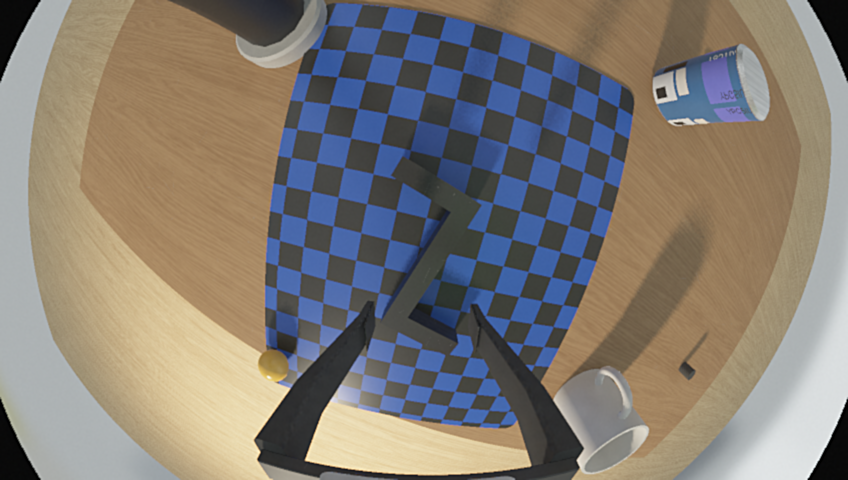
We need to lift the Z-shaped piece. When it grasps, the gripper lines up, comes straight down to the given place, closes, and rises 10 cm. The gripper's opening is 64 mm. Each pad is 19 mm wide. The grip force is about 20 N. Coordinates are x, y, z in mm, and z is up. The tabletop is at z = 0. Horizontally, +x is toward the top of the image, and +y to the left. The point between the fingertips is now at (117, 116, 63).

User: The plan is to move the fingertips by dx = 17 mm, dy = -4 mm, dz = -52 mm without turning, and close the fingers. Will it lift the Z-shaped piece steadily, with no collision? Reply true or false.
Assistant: true

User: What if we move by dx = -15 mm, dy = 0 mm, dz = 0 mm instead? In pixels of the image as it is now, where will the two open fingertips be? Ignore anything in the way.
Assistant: (376, 331) and (467, 334)
